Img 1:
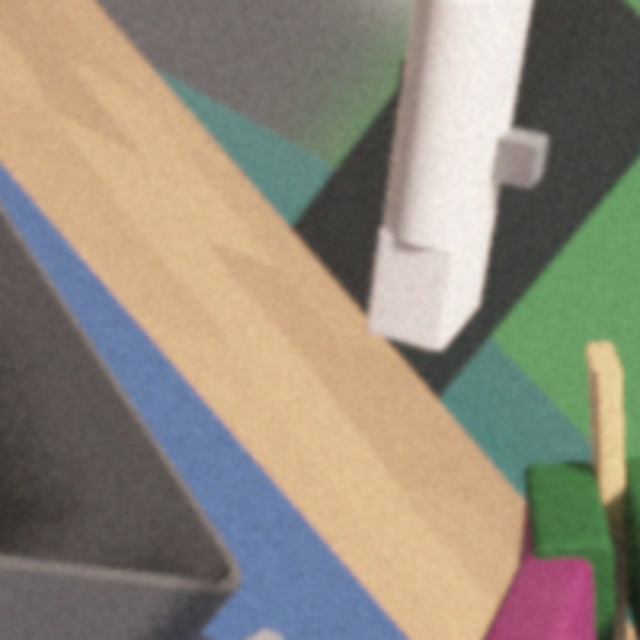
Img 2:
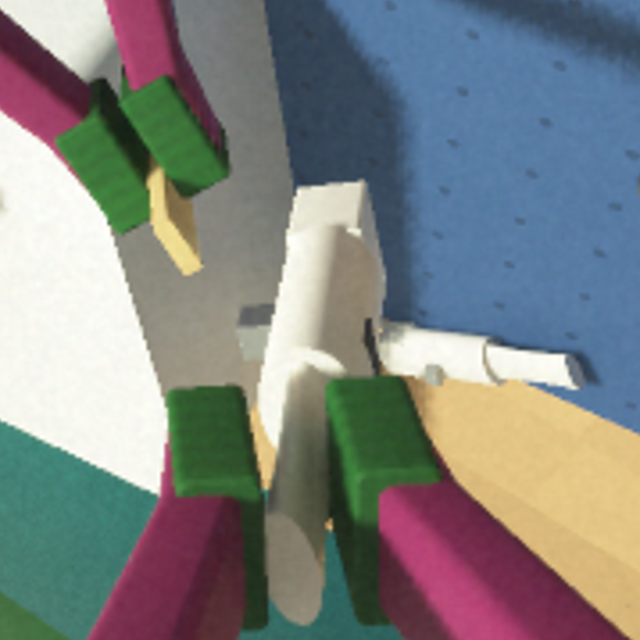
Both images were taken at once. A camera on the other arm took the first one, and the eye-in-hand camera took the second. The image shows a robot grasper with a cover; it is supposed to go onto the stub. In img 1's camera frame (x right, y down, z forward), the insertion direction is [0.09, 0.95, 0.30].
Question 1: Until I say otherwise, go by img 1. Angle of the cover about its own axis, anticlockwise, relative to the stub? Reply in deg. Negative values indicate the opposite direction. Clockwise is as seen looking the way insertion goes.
-18

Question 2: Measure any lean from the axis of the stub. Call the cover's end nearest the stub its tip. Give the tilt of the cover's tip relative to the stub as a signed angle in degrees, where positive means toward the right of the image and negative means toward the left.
-12°

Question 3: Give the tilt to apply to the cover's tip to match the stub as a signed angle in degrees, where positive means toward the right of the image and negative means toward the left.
+12°

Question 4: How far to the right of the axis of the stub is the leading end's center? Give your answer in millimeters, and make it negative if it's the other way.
-19.8

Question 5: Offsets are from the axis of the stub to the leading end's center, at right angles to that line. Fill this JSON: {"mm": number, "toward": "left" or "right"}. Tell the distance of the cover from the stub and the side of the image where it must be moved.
{"mm": 19.8, "toward": "right"}

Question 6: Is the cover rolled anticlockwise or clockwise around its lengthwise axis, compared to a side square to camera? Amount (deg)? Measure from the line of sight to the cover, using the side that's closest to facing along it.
clockwise, 15°

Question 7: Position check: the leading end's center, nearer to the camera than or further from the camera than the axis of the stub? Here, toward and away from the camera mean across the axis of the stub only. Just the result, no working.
further

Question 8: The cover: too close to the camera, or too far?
Too far

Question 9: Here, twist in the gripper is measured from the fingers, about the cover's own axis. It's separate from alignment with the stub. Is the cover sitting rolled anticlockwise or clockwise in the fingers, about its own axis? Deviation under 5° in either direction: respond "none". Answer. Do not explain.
anticlockwise

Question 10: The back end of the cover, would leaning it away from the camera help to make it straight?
Yes

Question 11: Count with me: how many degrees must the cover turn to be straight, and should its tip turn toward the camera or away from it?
5 degrees, toward the camera.

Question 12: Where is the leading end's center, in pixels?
[423, 318]

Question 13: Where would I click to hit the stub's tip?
[603, 357]

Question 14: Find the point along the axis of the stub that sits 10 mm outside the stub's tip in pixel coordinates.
[600, 269]

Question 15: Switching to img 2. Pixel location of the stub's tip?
[177, 247]

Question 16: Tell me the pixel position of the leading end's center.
[341, 233]

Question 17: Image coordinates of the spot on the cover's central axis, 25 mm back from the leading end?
[324, 344]

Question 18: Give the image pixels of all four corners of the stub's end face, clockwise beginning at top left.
[151, 228], [169, 218], [203, 267], [185, 276]

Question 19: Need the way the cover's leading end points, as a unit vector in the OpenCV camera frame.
[0.28, -0.47, 0.83]

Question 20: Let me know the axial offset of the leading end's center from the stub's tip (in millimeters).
3.1 mm

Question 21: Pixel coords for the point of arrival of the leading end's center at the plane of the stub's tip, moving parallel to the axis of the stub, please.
[337, 222]

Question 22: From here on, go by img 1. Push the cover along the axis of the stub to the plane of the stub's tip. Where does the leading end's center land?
[425, 343]
